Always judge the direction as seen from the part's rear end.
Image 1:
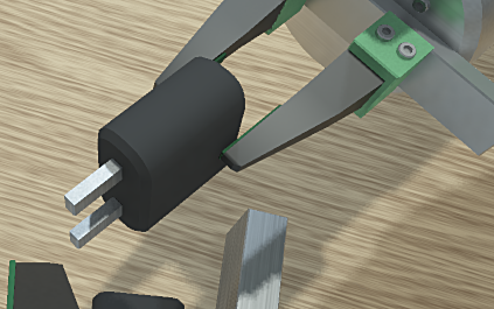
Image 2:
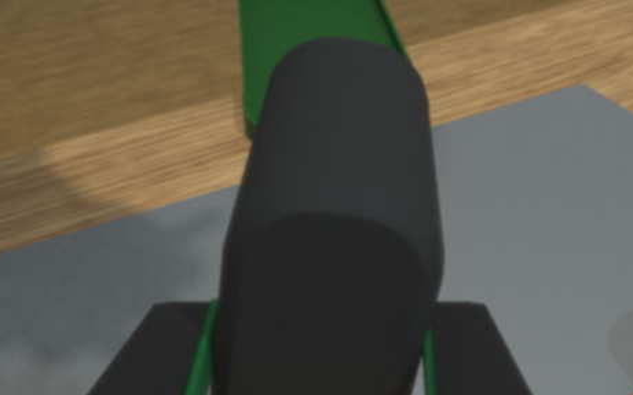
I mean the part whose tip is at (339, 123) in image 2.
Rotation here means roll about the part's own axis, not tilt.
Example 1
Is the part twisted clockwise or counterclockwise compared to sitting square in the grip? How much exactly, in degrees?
Clockwise, 9.8°
